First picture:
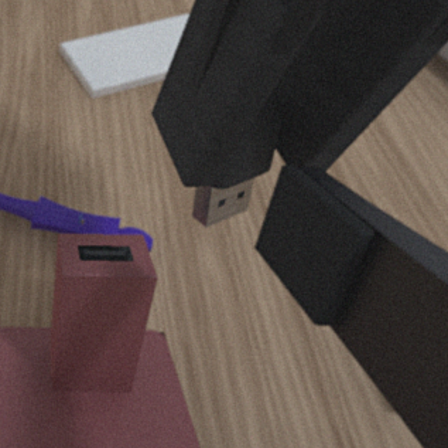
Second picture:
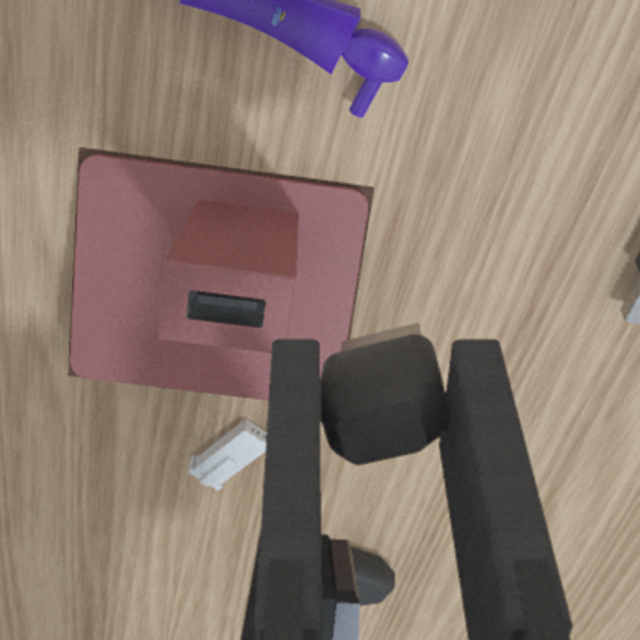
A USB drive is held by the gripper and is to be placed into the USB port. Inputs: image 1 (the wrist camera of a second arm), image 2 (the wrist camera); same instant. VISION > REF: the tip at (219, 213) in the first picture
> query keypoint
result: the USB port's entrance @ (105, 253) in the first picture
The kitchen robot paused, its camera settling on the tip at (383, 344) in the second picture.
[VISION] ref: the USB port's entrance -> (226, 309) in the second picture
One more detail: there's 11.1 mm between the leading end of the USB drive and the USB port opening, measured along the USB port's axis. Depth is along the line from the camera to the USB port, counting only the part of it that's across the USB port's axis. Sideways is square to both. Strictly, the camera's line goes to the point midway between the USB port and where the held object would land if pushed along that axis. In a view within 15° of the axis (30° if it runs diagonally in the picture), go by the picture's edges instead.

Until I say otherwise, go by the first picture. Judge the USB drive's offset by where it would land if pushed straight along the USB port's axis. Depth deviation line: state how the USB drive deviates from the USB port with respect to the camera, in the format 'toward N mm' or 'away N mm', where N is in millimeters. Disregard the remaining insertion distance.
away 11 mm
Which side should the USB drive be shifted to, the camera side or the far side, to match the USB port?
The camera side, 11 mm.
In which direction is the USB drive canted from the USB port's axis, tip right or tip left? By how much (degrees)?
5° right
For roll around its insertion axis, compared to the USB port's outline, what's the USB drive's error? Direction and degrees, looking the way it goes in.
Counterclockwise 25°
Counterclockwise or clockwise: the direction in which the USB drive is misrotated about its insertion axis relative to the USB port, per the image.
counterclockwise
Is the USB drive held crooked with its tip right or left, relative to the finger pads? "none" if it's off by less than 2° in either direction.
Right
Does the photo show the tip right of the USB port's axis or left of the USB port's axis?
Right
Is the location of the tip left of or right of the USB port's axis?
Right
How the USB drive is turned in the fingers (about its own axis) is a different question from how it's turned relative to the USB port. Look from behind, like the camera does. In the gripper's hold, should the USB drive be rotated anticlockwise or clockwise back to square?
It should be rotated clockwise by 17 degrees.
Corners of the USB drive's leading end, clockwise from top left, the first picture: (191, 216), (232, 199), (248, 210), (206, 228)
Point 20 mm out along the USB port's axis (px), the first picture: (115, 184)
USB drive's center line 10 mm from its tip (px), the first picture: (225, 177)
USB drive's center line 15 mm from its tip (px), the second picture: (382, 385)
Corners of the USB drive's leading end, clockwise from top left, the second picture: (341, 340), (419, 321), (426, 349), (349, 367)
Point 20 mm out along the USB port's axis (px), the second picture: (213, 357)
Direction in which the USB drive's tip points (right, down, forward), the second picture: [0.08, -0.31, 0.95]
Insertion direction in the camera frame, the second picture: [-0.01, -0.33, 0.94]
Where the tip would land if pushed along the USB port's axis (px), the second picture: (378, 319)
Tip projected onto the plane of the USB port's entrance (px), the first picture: (208, 250)
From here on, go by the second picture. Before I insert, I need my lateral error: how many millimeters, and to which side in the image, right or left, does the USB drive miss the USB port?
25 mm, right
